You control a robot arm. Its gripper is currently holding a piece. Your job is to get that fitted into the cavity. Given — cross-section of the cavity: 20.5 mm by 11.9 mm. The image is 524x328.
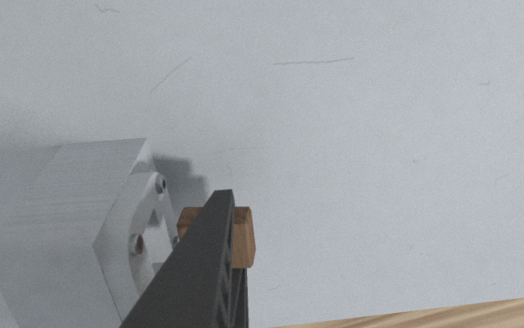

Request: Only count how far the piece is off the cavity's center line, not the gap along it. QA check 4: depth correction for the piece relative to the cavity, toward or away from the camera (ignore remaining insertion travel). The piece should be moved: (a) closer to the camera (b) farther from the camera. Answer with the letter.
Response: a

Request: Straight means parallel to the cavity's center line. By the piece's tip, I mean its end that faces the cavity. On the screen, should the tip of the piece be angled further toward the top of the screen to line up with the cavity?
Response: No

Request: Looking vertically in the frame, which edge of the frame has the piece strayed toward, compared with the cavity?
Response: The top edge
